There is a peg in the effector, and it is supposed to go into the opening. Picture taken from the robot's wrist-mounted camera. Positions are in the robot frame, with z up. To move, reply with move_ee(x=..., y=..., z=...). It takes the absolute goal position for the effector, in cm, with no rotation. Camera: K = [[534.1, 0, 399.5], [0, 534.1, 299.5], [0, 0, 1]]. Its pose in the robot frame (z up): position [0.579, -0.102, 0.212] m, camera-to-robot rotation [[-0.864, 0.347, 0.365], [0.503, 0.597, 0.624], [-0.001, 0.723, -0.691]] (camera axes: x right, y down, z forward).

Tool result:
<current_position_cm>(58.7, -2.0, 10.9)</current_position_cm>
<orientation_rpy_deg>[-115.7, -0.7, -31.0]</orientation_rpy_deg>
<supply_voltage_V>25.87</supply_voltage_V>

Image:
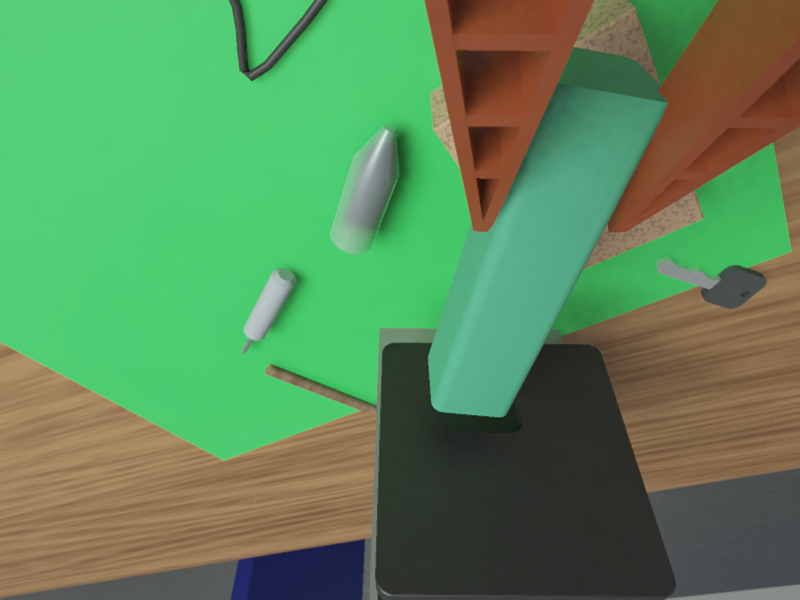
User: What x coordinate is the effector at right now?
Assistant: 58.7
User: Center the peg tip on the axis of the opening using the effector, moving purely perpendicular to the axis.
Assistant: move_ee(x=58.2, y=-1.7, z=10.6)
